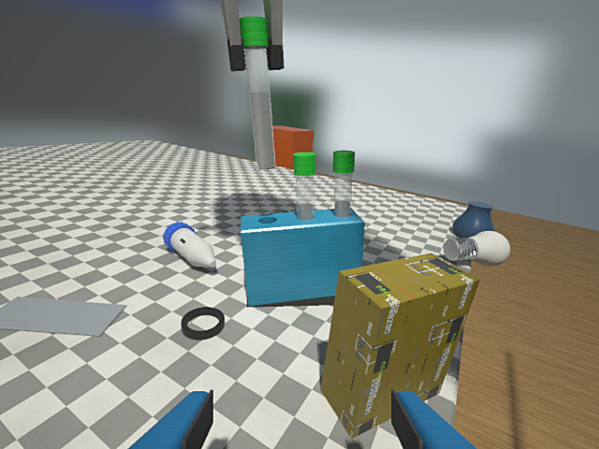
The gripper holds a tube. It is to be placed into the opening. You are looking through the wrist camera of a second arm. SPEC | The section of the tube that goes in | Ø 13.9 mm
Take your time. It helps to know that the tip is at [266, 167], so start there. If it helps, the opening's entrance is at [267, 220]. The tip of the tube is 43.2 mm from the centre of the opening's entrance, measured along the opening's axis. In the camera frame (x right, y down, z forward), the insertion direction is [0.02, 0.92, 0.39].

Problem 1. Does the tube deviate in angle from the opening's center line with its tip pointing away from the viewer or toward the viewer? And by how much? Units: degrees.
0°

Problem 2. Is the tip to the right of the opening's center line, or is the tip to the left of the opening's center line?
right

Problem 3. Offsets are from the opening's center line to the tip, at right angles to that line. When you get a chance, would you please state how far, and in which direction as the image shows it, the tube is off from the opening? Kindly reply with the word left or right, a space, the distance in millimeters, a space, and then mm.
right 1.8 mm
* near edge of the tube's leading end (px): [266, 169]
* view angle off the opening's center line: 69°
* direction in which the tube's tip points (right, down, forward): [0.04, 0.92, 0.39]
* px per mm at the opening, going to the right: 1.3
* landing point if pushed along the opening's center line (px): [270, 222]
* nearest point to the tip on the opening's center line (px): [263, 166]
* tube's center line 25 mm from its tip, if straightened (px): [263, 132]
